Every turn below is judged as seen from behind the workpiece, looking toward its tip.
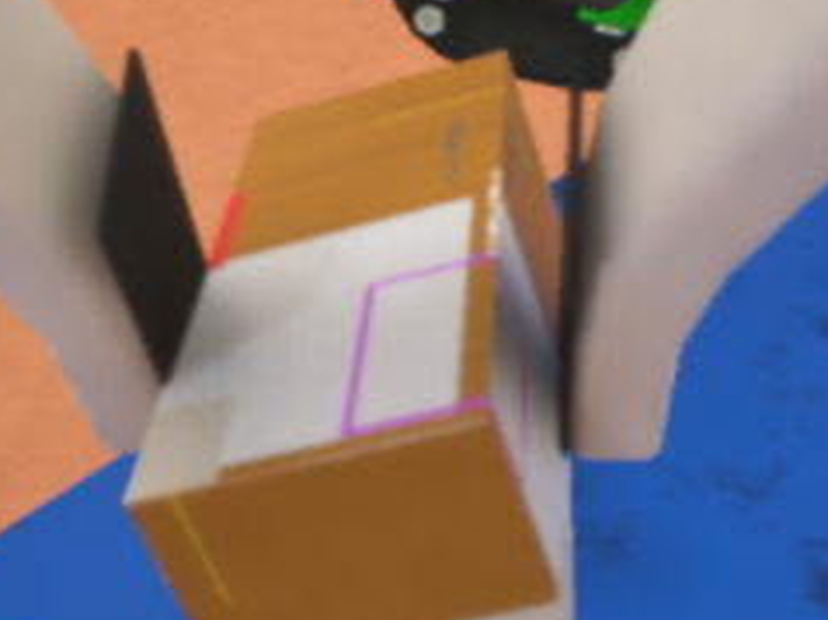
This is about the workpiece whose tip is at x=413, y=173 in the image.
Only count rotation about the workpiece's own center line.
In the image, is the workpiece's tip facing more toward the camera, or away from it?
away
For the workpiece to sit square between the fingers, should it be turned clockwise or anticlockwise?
clockwise
